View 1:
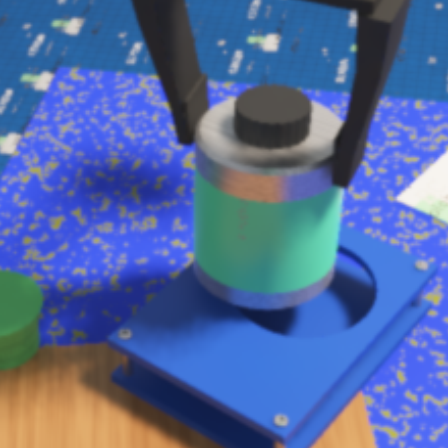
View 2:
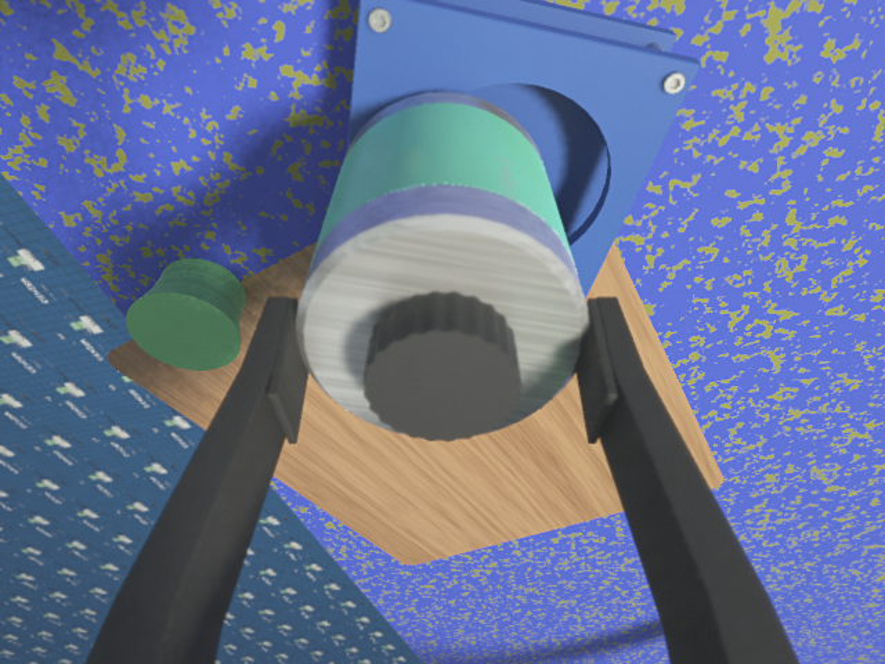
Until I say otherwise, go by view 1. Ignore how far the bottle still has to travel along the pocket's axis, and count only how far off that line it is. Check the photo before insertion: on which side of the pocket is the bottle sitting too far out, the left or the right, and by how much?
The left, 17.9 mm
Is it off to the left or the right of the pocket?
left
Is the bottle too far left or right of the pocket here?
left
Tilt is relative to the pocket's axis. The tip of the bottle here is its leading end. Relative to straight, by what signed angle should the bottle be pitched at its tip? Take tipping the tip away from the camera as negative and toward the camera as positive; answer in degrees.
-4.3°
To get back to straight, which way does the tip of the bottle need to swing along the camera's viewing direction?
Away from the camera
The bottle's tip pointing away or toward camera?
toward
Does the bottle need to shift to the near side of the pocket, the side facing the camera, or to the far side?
near
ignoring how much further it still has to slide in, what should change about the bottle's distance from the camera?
make it closer
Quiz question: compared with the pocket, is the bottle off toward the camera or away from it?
Away from it
